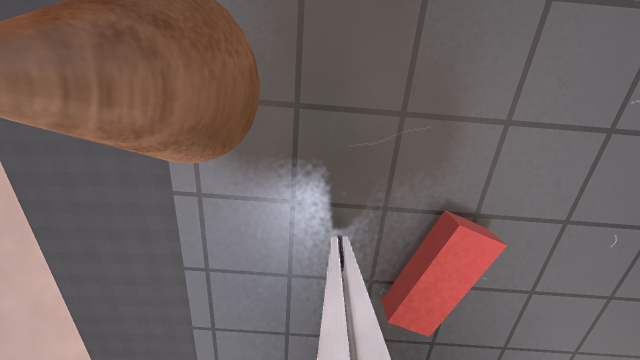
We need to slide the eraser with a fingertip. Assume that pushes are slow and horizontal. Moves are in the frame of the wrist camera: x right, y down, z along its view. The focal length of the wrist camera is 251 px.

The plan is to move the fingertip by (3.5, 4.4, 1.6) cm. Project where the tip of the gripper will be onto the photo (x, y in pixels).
(404, 319)

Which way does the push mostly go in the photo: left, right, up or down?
down

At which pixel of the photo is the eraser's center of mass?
(436, 276)

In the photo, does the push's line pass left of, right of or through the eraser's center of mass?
Left of it

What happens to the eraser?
It slides, and turns counterclockwise by about 20° (seen from above).
